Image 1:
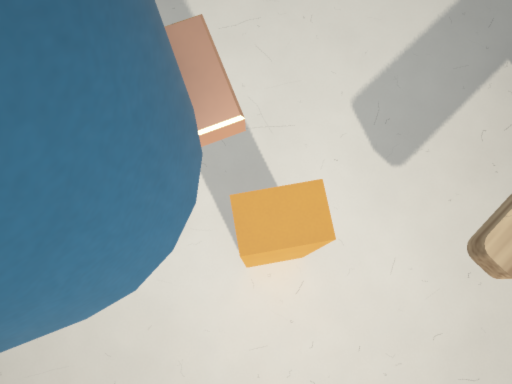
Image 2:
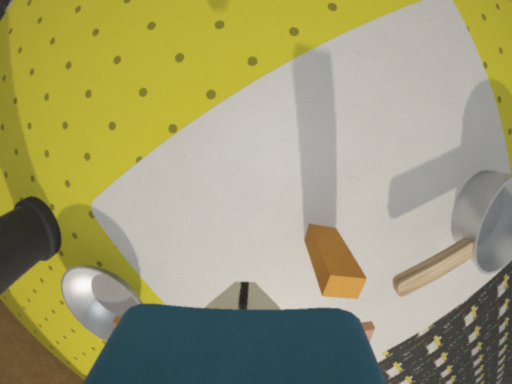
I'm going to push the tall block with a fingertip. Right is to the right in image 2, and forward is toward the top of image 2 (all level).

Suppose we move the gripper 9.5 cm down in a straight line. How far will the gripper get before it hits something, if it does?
About 6.2 cm
